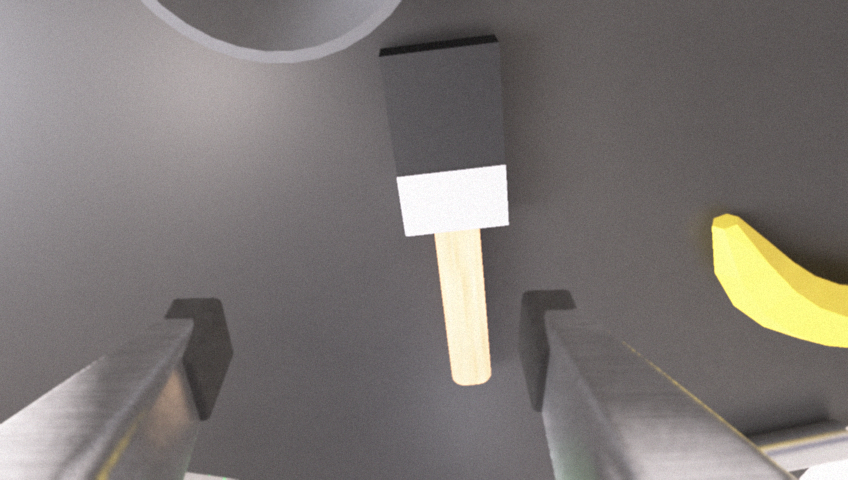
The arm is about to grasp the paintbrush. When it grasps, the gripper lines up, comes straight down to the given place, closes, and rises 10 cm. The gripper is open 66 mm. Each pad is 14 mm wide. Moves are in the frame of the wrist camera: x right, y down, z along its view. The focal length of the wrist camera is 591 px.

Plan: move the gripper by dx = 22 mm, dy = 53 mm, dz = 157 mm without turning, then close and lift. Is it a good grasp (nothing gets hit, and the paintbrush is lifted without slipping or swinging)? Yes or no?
No

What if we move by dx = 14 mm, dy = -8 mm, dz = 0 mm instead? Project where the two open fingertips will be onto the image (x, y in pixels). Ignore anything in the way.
(292, 289) and (582, 283)

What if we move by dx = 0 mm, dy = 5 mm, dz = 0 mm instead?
(228, 350) and (519, 343)

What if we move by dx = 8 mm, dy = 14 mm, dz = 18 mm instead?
(280, 370) and (538, 364)

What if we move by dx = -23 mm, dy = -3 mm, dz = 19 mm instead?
(163, 304) and (419, 298)
